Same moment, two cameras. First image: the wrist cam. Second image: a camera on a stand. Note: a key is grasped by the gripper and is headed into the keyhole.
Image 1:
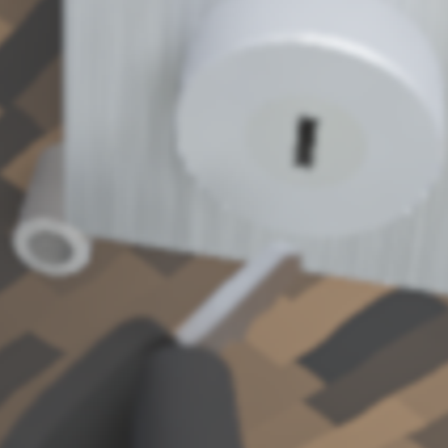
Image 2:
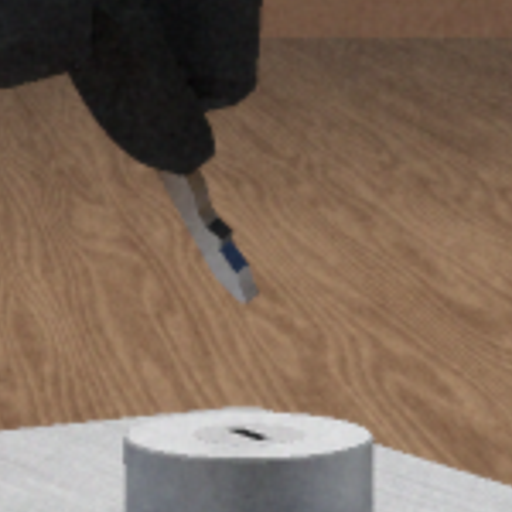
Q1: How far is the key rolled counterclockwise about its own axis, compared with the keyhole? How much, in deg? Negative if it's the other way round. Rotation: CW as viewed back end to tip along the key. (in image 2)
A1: 0.0

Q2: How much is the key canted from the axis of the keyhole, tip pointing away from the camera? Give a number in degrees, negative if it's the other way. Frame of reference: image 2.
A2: 18.7

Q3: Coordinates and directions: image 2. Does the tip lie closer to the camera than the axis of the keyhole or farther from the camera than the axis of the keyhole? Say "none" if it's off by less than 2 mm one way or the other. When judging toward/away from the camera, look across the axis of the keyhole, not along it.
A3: none

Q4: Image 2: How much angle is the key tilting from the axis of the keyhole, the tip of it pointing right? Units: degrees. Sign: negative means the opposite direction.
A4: 26.2

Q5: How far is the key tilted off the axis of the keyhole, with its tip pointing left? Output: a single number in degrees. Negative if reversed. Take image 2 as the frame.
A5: -26.2
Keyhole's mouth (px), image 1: (305, 142)
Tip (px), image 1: (293, 256)
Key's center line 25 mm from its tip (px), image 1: (130, 416)
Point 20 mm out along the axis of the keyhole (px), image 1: (291, 282)
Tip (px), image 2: (248, 297)
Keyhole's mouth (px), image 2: (249, 434)
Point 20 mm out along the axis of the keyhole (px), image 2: (248, 267)
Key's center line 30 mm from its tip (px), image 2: (129, 84)
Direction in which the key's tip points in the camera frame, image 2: [0.40, 0.75, 0.53]
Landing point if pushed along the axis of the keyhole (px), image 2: (249, 434)
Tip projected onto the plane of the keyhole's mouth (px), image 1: (305, 142)

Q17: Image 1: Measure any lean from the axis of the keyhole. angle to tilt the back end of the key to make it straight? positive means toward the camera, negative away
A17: +2.0°
